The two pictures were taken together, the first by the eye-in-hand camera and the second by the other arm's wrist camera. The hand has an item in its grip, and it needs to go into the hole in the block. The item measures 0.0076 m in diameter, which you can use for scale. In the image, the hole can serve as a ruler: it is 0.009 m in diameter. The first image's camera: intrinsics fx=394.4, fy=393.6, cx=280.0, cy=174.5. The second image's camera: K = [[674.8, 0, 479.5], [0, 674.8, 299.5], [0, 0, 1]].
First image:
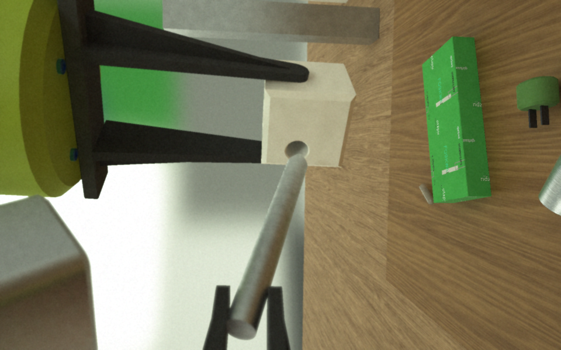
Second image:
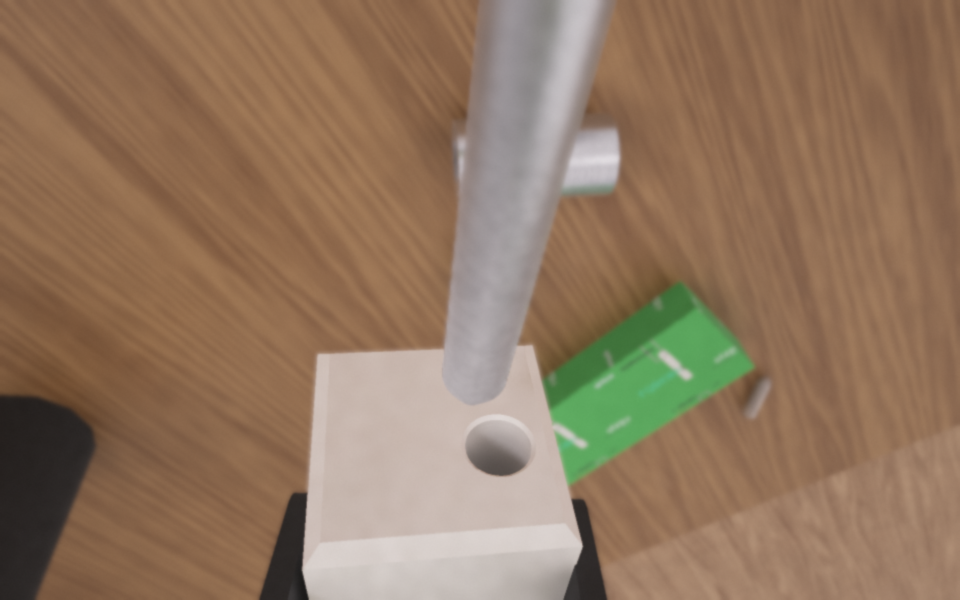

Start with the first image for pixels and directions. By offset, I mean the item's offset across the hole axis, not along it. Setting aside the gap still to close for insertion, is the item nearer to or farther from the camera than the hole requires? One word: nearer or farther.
nearer
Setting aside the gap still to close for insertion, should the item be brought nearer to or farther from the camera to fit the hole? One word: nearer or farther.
farther
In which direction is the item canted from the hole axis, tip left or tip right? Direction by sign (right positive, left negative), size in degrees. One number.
+13.9
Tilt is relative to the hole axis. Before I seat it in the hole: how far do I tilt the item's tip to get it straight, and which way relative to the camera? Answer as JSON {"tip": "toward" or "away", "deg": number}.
{"tip": "toward", "deg": 3.0}
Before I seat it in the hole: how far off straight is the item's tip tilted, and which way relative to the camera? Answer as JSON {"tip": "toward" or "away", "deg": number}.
{"tip": "away", "deg": 3.0}
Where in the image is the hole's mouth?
x=297, y=150
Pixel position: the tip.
x=299, y=158
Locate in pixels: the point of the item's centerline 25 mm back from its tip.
x=285, y=199
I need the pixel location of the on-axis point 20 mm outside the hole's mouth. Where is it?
x=300, y=181
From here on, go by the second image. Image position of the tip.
x=471, y=390
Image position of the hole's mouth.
x=498, y=444
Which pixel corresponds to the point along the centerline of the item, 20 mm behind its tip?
x=488, y=300
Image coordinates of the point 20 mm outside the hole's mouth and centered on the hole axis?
x=514, y=340
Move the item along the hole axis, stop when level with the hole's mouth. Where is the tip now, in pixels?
x=465, y=447
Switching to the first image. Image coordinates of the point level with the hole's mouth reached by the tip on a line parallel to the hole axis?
x=297, y=141
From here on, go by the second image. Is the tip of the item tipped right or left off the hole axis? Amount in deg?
2.9 deg left
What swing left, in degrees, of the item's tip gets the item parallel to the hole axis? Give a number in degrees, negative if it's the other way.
-2.9
